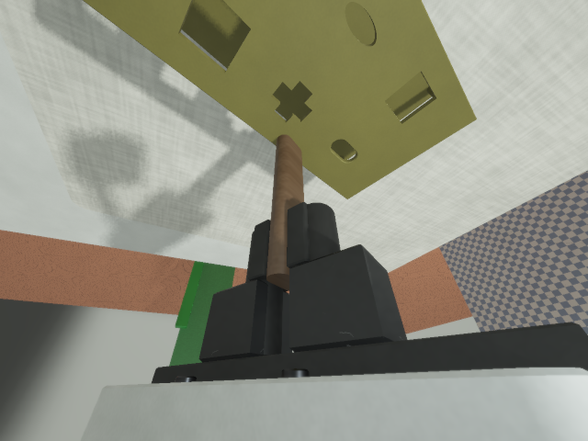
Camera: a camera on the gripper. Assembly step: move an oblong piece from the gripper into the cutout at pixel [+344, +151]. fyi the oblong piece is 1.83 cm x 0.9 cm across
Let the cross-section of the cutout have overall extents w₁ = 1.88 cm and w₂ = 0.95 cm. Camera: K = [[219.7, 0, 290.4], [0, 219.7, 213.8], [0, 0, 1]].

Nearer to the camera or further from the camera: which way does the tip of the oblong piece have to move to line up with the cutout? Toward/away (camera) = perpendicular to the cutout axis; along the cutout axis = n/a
Further
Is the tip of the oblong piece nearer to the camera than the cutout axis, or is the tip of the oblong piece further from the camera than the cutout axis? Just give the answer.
Nearer
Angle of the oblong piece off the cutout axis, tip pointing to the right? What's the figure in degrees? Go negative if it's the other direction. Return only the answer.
0
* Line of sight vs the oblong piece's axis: 34 deg
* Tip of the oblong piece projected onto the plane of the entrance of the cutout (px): [289, 147]
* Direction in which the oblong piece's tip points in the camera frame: [0.00, -0.77, 0.63]
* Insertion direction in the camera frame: [0.00, -0.77, 0.63]
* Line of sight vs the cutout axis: 37 deg
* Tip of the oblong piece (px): [289, 147]
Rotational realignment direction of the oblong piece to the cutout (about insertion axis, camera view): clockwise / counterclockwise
counterclockwise
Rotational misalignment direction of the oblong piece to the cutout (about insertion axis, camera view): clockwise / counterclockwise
clockwise
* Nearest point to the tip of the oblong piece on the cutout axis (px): [344, 151]
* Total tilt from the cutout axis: 0 deg
